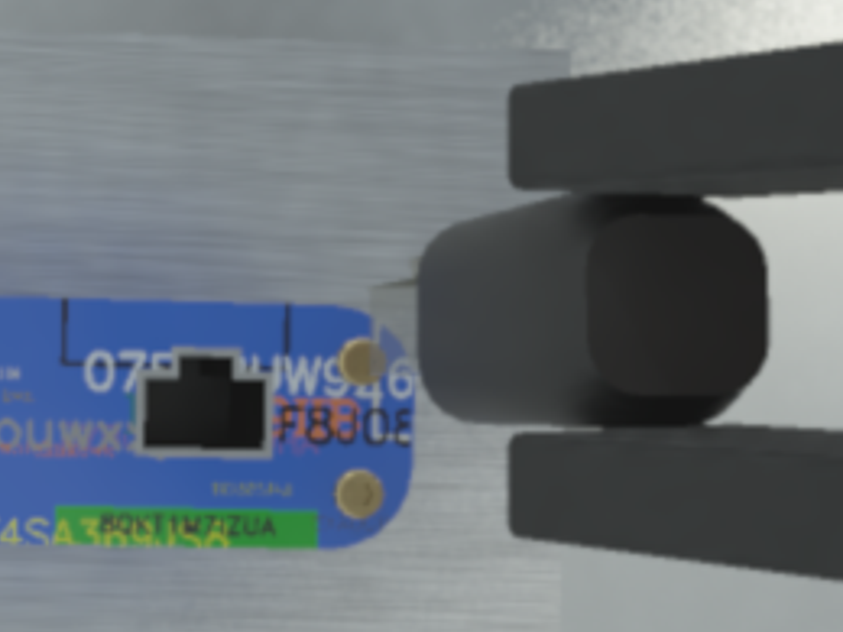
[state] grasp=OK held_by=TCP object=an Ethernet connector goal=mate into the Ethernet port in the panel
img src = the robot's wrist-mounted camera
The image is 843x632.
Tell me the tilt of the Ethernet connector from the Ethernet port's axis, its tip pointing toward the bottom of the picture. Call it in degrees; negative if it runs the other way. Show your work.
Tip at (442, 330)
30 mm back along its center line: (614, 311)
If it were straight, that would be at (611, 330)
The difference has a component of 18.5 px toward the top of the picture
At about 16.38 px/mm, that's 18.5 / 16.38 = 1.1 mm
Its back end leans asin(1.1 / 30) = 2° that way, so its tip points toward the bottom of the picture
So: 2
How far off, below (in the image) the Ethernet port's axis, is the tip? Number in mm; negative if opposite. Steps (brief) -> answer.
Tip at (442, 330), Ethernet port at (204, 414)
Gap along the axis ≈ 39.2 mm
Pushed straight in, it lands at (303, 330)
Its miss has a component of 83.4 px toward the top of the picture
Scale that way ≈ 10.36 px/mm
Offset = 83.4 / 10.36 = 8.1 mm
So: -8.1
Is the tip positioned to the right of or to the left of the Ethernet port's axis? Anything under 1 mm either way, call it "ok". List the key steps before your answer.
Tip at (442, 330), Ethernet port at (204, 414)
Gap along the axis ≈ 39.2 mm
Pushed straight in, it lands at (303, 330)
Its miss has a component of 99.3 px to the right
Scale that way ≈ 10.24 px/mm
Offset = 99.3 / 10.24 = 9.7 mm
So: right
